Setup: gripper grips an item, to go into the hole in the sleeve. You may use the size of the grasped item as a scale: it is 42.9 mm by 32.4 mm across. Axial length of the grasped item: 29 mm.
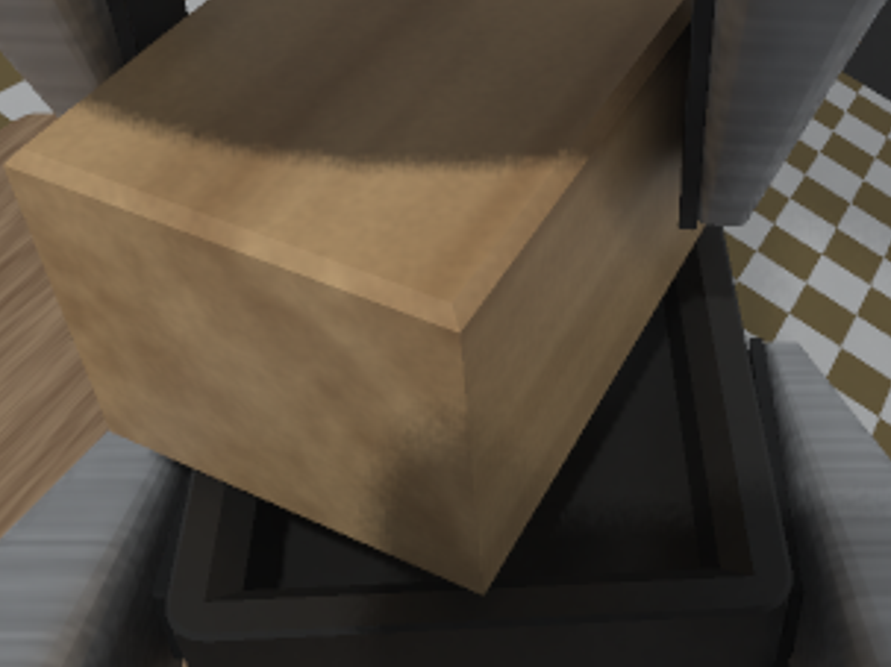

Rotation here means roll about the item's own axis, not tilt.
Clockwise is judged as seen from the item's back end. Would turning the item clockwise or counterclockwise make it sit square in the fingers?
counterclockwise
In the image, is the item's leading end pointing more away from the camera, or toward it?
away
